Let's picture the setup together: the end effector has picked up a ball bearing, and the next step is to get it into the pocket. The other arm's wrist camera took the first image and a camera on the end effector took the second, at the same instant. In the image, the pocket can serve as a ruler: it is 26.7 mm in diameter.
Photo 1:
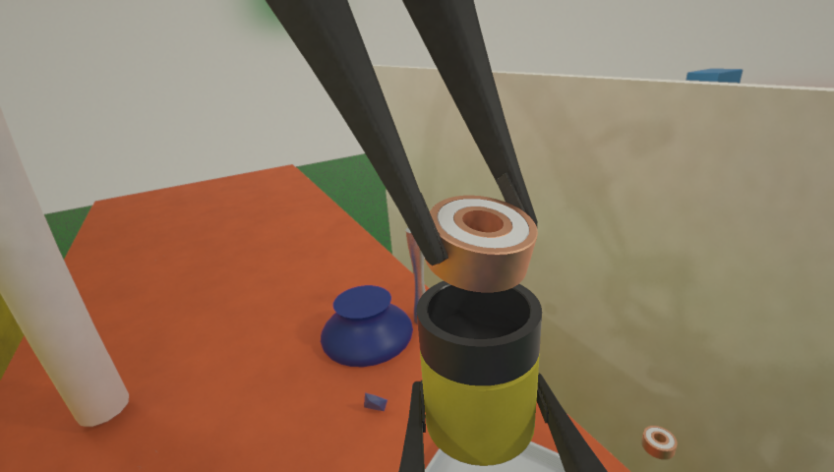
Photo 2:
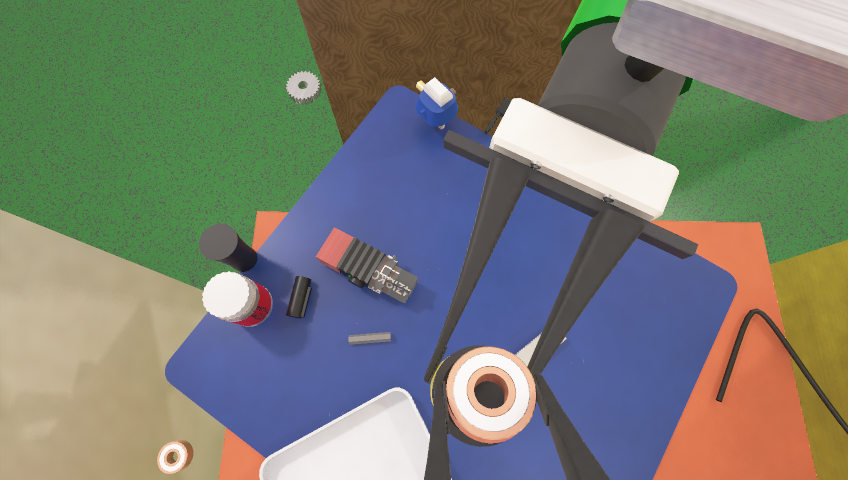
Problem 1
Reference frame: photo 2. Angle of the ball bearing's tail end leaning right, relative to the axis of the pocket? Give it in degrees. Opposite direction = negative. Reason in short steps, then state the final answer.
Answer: Leading end at [488, 397]
10 mm back along its center line: [490, 391]
If it were straight, that would be at [493, 399]
The difference has a component of 2.2 px left
At about 3.47 px/mm, that's 2.2 / 3.47 = 0.6 mm
Its tail end leans asin(0.6 / 10) = 3° that way, so its leading end points right
Final answer: -3

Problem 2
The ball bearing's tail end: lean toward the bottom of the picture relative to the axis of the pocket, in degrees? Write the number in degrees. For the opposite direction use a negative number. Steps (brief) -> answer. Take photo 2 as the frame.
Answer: Leading end at [488, 397]
10 mm back along its center line: [490, 391]
If it were straight, that would be at [493, 399]
The difference has a component of 7.7 px toward the top of the picture
At about 3.69 px/mm, that's 7.7 / 3.69 = 2.1 mm
Its tail end leans asin(2.1 / 10) = 12° that way, so its leading end points toward the bottom of the picture
Final answer: -12

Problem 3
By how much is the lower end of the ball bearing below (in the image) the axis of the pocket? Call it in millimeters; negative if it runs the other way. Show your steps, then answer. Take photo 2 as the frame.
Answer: Leading end at [488, 397], pocket at [480, 394]
Gap along the axis ≈ 14.3 mm
Pushed straight in, it lands at [482, 395]
Its miss has a component of 1.1 px toward the bottom of the picture
Scale that way ≈ 3.12 px/mm
Offset = 1.1 / 3.12 = 0.4 mm
Final answer: +0.4
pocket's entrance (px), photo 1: [478, 306]
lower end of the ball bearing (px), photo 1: [475, 258]
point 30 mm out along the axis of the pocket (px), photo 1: [476, 199]
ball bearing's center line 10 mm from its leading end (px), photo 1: [482, 224]
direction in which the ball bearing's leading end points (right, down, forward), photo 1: [-0.09, 0.83, 0.55]
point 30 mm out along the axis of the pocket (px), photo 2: [495, 398]
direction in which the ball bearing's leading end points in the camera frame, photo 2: [0.05, 0.49, 0.87]
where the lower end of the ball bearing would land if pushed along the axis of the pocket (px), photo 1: [475, 305]
